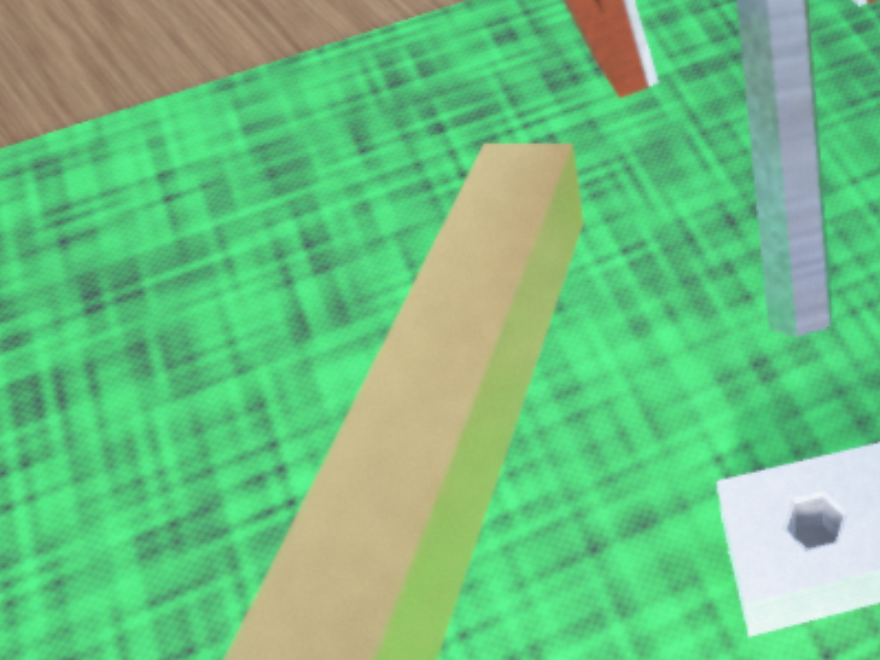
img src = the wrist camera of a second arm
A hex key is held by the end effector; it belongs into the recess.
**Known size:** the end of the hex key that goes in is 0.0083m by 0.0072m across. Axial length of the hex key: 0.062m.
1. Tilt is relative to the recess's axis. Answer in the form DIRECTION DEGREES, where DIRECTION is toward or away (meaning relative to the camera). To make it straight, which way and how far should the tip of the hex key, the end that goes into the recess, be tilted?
away 29.4
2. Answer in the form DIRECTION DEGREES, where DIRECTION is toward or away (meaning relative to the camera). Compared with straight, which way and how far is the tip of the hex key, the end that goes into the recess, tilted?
toward 29.4
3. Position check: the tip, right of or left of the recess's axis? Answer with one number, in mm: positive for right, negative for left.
-1
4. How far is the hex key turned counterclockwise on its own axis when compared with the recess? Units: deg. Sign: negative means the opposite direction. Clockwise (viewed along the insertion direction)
+11.4
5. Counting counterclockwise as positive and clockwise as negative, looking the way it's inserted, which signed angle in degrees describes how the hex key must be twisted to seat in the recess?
-11.4°
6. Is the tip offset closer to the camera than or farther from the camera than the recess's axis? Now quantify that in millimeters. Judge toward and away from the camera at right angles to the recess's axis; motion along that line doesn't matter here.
1 mm farther
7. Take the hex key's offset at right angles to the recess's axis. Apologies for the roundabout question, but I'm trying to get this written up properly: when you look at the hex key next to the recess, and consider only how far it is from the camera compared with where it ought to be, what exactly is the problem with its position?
It's too far from the camera
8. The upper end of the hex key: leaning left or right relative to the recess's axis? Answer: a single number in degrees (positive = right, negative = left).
-3.8
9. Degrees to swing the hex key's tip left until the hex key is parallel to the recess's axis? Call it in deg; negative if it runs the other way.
+3.8
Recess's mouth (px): [815, 520]
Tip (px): [801, 323]
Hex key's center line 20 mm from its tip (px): [787, 163]
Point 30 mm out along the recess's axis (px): [814, 414]
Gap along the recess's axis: 50 mm
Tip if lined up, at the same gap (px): [813, 327]
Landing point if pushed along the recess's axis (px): [804, 517]
